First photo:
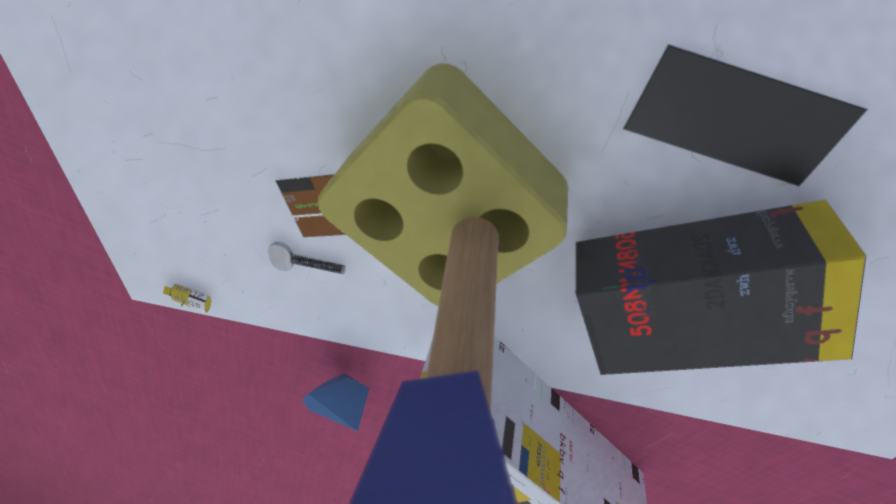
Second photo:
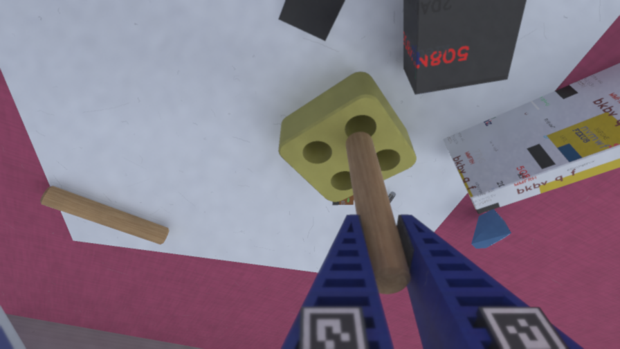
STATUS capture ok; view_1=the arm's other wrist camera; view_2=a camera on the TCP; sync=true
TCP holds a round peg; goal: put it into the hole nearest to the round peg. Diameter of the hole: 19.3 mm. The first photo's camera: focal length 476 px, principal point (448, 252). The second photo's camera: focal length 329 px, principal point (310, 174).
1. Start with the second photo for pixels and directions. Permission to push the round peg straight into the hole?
Not yet. Tilt the round peg's rear end 6° to the far side, pivoting on its leading end. Move the round peg 2.6 mm right and 9.0 mm to the near side. Then guide it straight in.
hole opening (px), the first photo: (501, 231)
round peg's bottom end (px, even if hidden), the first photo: (475, 234)
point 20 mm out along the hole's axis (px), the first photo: (494, 268)
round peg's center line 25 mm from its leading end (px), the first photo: (469, 280)
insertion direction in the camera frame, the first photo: [0.21, -0.62, 0.75]
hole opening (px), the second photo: (360, 128)
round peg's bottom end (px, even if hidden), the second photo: (358, 142)
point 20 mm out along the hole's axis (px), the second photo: (364, 149)
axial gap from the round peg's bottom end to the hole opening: 1.5 mm
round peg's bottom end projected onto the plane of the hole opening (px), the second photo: (358, 140)
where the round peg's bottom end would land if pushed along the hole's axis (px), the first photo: (475, 231)

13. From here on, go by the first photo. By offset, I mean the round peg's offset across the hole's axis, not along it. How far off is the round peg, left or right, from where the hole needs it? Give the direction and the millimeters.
9.0 mm left

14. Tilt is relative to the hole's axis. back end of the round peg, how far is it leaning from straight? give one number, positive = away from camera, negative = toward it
-2°

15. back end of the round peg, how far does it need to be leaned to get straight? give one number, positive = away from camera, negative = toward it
+2°
